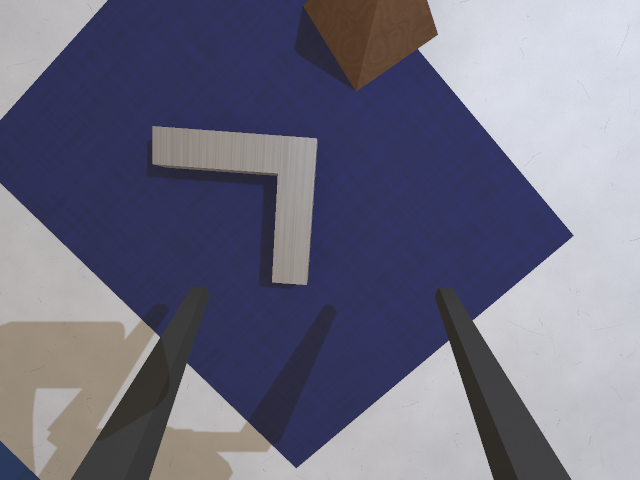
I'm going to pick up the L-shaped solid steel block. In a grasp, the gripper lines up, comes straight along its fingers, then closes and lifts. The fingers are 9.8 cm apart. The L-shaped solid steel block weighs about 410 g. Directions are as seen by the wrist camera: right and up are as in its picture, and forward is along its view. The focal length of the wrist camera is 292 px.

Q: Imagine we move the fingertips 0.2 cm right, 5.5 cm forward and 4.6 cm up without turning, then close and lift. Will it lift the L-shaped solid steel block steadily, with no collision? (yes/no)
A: yes
